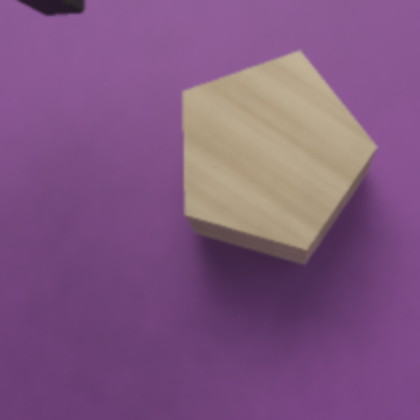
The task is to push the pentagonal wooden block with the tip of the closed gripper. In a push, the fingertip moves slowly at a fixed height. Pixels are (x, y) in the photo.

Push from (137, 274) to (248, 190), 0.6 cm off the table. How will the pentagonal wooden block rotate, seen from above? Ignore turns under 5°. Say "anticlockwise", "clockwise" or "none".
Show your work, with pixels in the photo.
In the photo, it goes mostly right.
The center of mass is at (271, 162). Projected to the push's height, it's at (271, 171).
The push's line passes through the center of mass.
Pushing right, through the center of mass, slides it with almost no turn.
Answer: none
